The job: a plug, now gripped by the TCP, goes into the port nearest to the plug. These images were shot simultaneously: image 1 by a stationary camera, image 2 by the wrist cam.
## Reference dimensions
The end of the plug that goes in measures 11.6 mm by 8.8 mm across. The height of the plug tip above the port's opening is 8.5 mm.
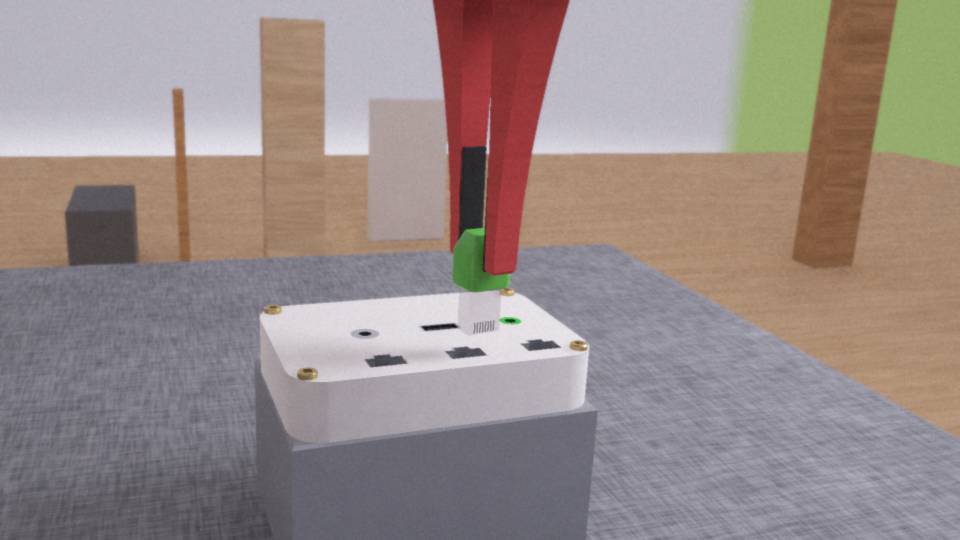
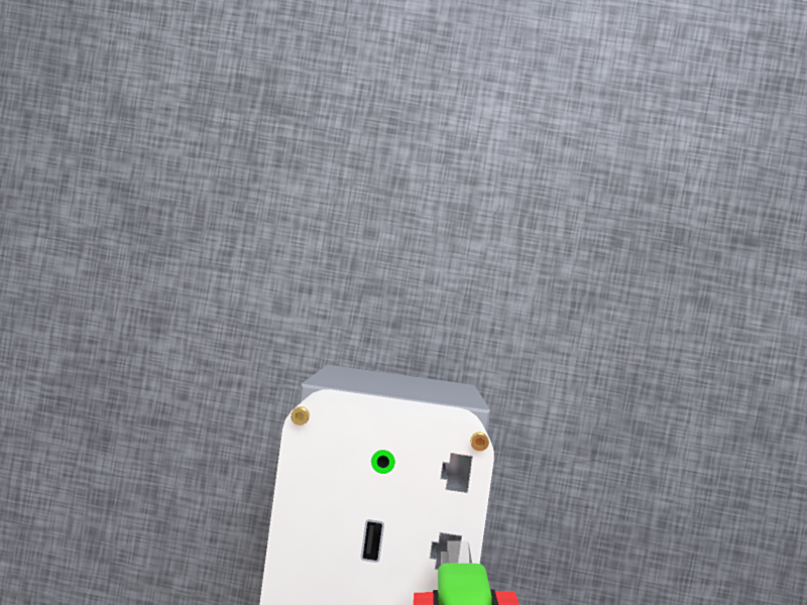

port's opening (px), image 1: (466, 353)
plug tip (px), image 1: (478, 330)
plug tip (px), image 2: (458, 559)
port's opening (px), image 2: (448, 552)
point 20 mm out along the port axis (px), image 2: (452, 590)
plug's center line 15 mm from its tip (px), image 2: (462, 588)
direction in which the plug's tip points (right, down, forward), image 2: [0.05, -0.01, 1.00]
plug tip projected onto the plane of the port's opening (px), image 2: (456, 544)
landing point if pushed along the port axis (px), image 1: (477, 355)
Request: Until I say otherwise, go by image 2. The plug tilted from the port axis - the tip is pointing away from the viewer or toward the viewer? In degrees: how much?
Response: 0 deg
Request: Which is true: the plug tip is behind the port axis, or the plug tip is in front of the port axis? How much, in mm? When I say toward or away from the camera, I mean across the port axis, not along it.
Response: 2.2 mm in front
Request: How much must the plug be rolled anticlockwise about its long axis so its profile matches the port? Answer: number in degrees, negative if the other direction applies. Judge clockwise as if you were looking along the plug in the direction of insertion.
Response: -9
